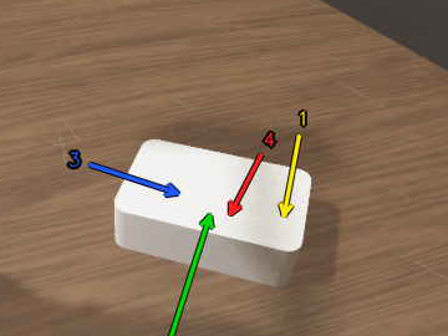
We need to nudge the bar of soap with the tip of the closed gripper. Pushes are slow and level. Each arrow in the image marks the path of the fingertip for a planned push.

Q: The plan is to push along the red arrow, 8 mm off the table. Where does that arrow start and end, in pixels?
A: From (261, 155) to (230, 213)

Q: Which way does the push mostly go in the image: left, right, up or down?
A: down

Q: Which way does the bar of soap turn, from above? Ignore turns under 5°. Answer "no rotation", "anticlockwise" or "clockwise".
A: clockwise
